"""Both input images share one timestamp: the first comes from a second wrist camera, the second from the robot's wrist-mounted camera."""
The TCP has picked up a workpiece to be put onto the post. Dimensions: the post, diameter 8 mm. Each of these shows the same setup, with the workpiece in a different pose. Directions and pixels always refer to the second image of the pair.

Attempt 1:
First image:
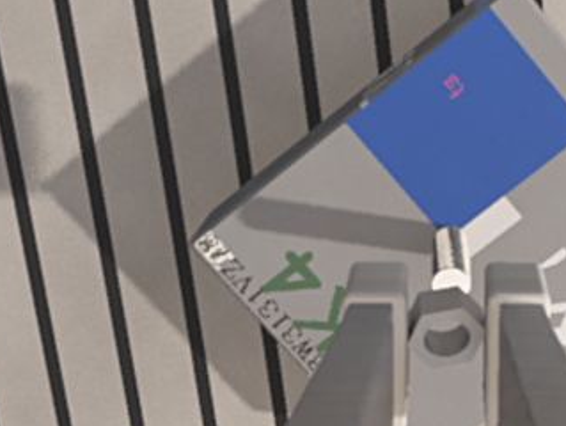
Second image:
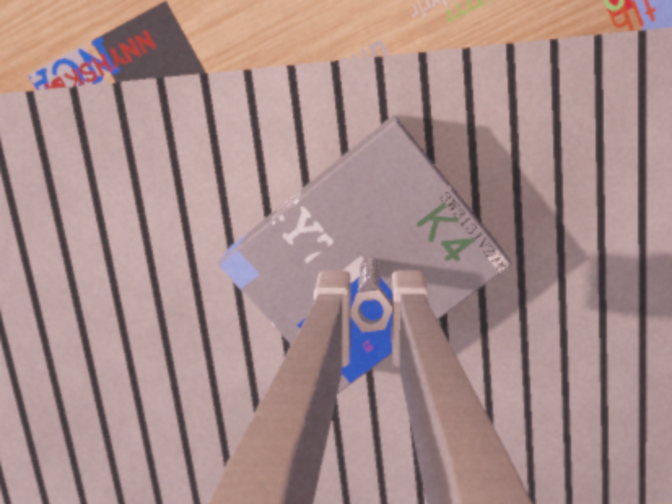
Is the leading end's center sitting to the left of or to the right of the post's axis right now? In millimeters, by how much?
Right, 1 mm
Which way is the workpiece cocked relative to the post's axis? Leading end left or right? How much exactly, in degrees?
Right, 6°
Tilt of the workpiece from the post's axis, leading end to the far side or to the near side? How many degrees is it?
Far side, 16°
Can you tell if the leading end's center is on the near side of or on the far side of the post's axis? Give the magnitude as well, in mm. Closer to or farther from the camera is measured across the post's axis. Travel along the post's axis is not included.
0 mm
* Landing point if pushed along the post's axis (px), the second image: (372, 291)

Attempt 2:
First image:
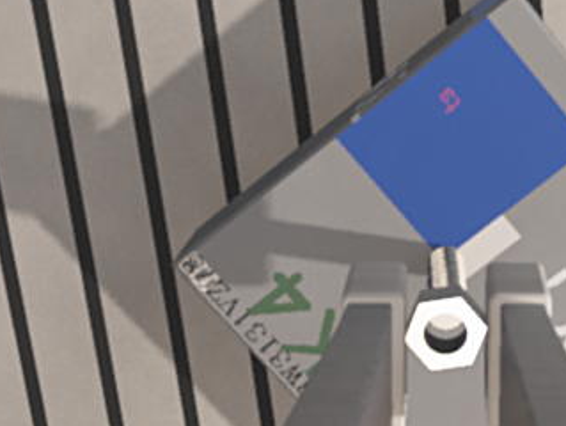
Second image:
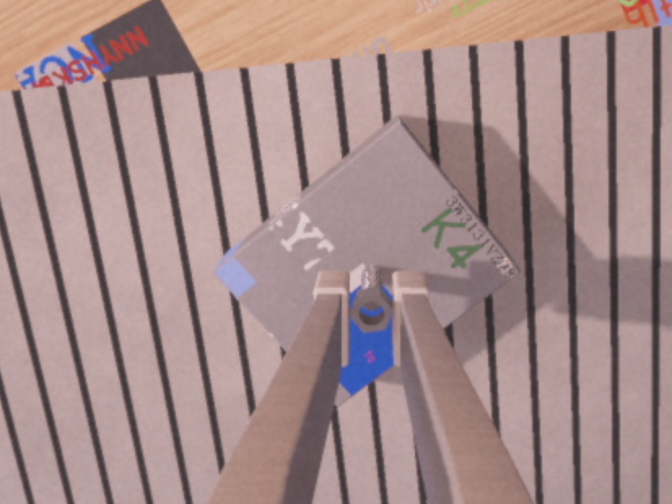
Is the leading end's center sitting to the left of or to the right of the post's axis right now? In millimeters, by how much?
0 mm
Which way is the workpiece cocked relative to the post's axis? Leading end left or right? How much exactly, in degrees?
0°
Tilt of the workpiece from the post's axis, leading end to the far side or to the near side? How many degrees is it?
0°
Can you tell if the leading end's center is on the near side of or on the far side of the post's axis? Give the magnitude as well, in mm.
0 mm
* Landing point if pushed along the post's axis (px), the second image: (371, 301)

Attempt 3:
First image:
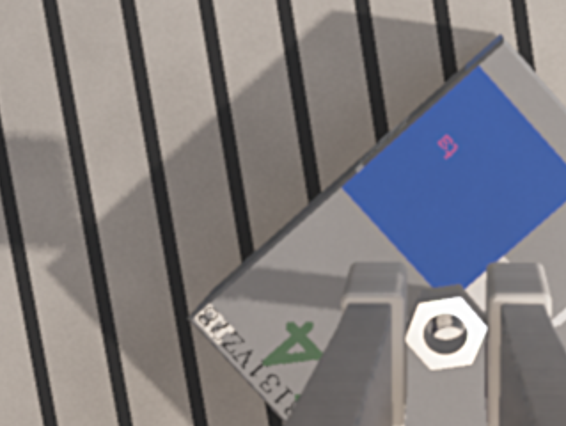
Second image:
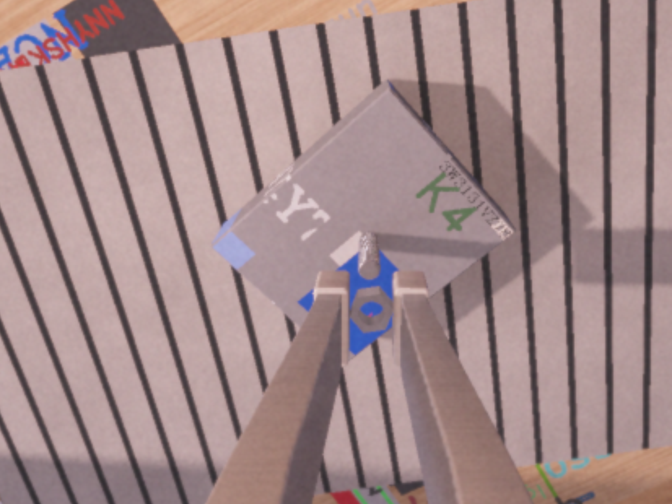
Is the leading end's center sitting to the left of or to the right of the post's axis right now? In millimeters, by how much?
0 mm
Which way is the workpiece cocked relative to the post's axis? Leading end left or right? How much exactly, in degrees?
Right, 1°
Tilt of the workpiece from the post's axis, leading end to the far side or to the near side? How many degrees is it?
Far side, 6°
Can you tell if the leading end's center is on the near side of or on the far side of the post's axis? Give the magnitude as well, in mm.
Far side, 9 mm
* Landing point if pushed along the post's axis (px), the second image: (371, 291)

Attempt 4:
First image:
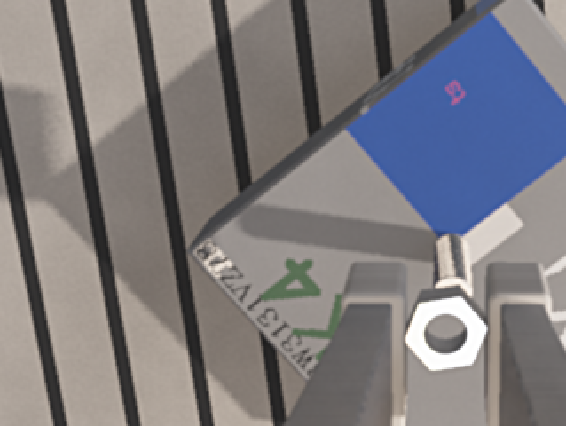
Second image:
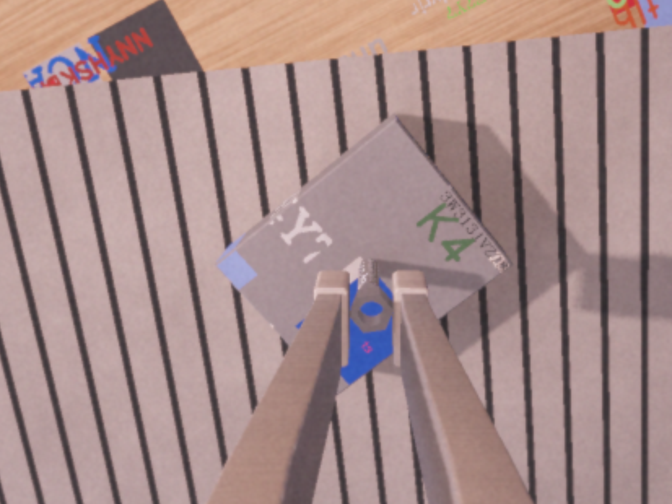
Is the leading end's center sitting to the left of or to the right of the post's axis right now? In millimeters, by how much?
Right, 1 mm
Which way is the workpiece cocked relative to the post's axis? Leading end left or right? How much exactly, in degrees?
Right, 1°
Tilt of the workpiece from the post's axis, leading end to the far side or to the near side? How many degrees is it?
0°
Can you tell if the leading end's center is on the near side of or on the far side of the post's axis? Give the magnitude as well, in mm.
0 mm
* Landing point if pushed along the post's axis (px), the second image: (371, 292)

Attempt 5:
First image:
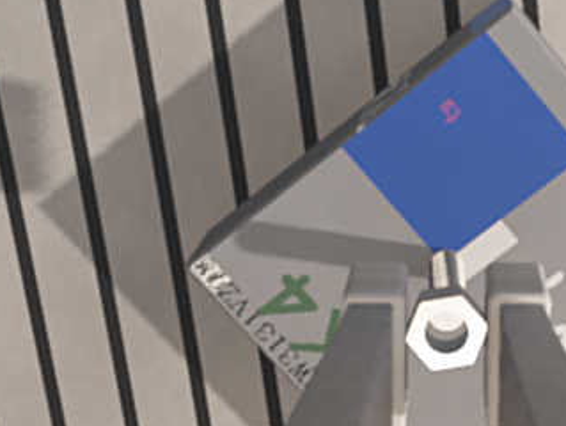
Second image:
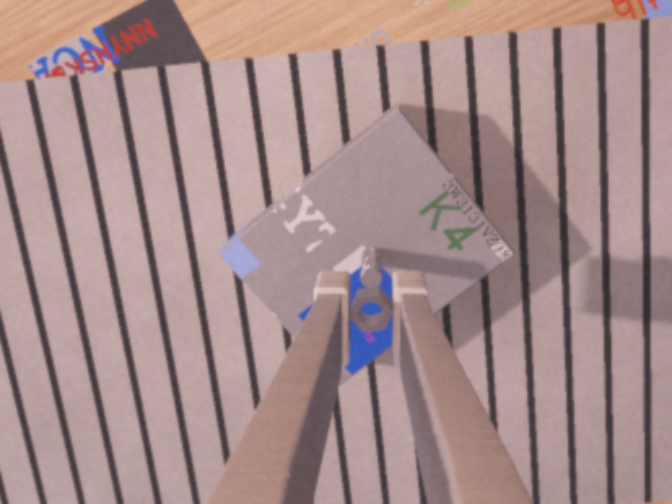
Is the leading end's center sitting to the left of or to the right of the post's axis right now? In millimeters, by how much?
0 mm
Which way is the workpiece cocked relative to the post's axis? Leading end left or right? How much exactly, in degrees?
Right, 1°
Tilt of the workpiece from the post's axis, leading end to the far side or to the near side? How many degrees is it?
Near side, 4°
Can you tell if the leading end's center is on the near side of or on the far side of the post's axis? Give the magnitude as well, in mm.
Far side, 5 mm
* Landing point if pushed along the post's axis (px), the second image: (371, 290)
